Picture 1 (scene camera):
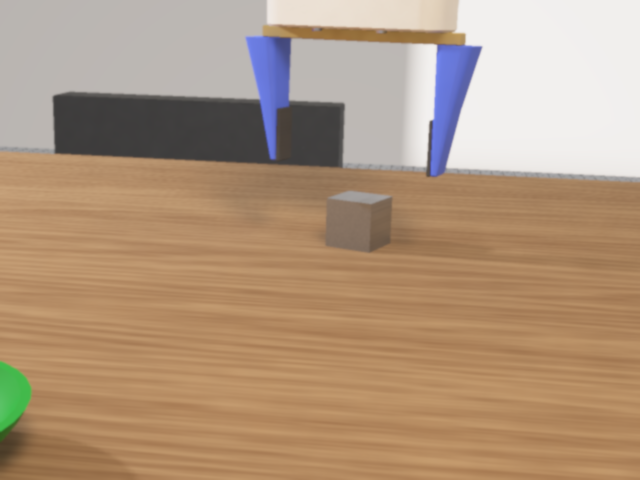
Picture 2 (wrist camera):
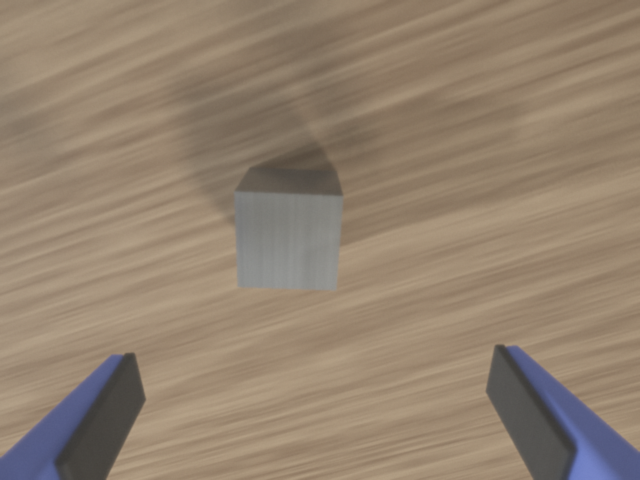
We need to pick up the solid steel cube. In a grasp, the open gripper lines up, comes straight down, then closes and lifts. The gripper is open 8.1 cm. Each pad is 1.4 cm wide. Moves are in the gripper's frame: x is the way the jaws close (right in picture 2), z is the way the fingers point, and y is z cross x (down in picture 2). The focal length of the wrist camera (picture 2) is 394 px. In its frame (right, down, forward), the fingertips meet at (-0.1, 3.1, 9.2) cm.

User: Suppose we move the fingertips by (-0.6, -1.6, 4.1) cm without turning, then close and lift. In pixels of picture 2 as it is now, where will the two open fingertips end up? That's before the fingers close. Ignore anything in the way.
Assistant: (166, 243) and (425, 238)

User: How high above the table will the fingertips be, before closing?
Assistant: 0.6 cm

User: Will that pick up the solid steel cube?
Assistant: Yes.

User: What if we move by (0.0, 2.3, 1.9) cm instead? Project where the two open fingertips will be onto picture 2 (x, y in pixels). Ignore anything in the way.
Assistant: (181, 390) and (450, 384)

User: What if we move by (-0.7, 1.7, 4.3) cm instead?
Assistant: (179, 326) and (412, 321)
